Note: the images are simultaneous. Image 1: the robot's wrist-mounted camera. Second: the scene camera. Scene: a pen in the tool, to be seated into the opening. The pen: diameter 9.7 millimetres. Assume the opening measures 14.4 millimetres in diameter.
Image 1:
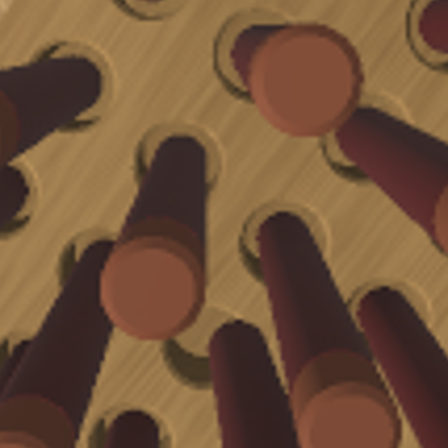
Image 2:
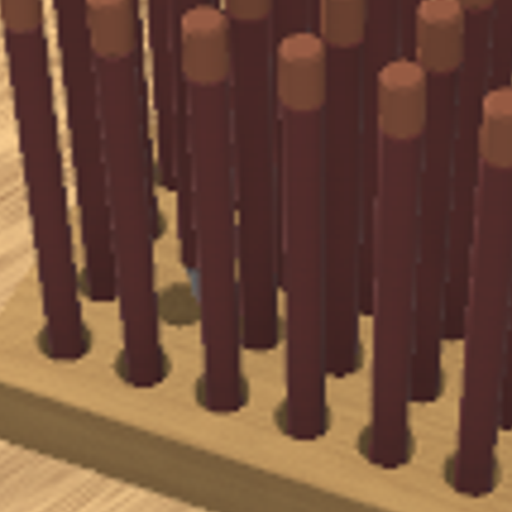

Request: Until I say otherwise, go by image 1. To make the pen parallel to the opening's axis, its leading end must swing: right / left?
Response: right
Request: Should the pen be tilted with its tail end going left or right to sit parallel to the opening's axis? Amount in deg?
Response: 2° left
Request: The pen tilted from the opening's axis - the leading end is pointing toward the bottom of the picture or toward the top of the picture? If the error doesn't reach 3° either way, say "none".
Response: none
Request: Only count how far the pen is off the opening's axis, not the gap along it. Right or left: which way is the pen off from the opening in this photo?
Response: It's off to the right.
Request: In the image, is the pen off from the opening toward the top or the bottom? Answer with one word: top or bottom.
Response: top
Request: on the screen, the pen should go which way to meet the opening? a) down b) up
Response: a
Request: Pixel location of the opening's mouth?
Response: (207, 346)
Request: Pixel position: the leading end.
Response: (232, 330)
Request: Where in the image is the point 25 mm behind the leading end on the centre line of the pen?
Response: (239, 358)
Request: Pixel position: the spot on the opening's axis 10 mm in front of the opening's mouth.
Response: (206, 359)
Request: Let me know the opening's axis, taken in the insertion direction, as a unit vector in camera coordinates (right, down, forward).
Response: [0.04, -0.30, 0.95]
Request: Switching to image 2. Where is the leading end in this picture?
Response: (198, 300)
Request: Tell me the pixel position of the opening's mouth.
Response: (181, 304)
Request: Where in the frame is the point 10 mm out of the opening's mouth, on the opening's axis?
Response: (179, 279)
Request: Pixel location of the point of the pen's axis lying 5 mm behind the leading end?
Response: (198, 288)
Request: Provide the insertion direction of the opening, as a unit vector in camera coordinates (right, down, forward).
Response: [0.01, 0.66, 0.75]
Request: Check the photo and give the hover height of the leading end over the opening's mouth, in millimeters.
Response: 5
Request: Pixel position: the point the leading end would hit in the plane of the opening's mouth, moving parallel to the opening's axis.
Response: (199, 313)
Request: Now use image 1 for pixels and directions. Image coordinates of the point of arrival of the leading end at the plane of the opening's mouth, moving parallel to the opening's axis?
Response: (232, 324)
